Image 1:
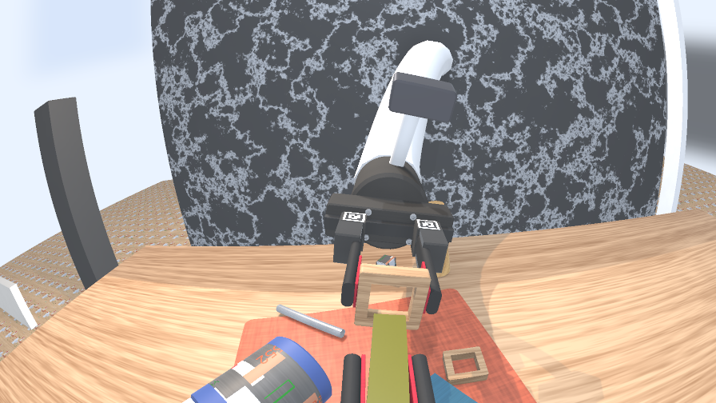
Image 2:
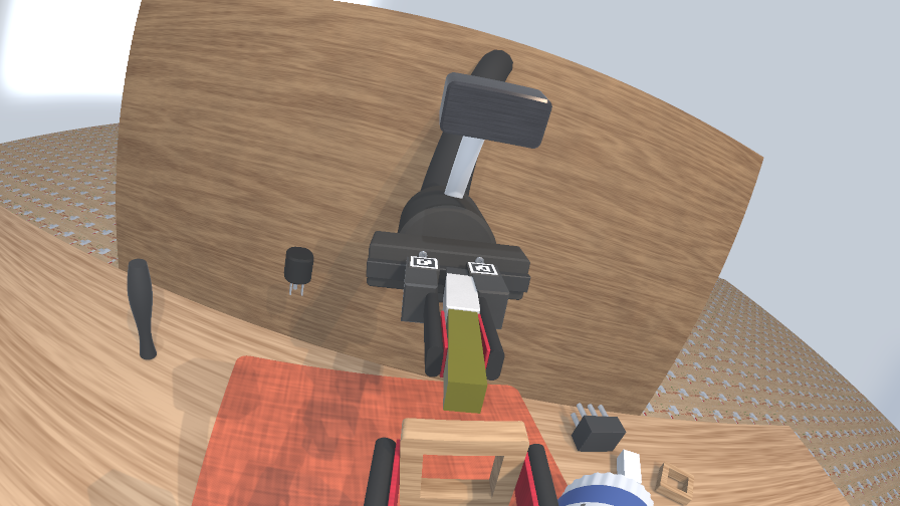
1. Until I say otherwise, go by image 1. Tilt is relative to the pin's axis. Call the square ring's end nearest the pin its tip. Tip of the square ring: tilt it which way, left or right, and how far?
2° to the left
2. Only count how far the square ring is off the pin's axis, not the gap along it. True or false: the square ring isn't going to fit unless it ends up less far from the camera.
True
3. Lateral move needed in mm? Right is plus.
-1 mm
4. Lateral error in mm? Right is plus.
1 mm
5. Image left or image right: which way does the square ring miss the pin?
Image right
